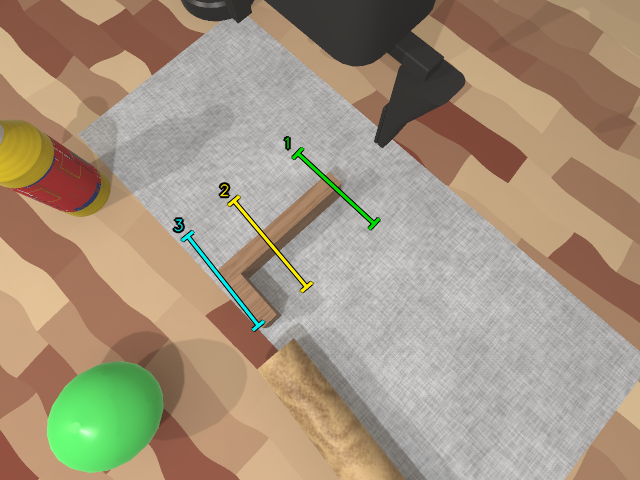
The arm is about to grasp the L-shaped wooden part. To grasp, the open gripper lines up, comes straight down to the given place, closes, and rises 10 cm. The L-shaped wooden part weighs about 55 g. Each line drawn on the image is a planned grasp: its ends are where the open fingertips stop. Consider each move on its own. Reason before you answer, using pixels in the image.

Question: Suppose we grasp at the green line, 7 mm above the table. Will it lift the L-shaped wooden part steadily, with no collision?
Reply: Open fingertips: (297, 153) and (374, 223)
Way in: clear.
The fingers overlap it by 26 mm from their tips.
Width at the pads: 15 mm
Once gripped, the pads press on it head-on.
Weight: about 55 g
Center of mass: (275, 249), 80 mm horizontally from the middle of where it's gripped
The pads can hold that.
Answer: Yes

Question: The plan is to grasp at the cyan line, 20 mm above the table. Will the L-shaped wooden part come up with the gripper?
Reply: Open fingertips: (187, 236) and (258, 325)
Way in: a finger hits the L-shaped wooden part at (260, 322).
Answer: No.
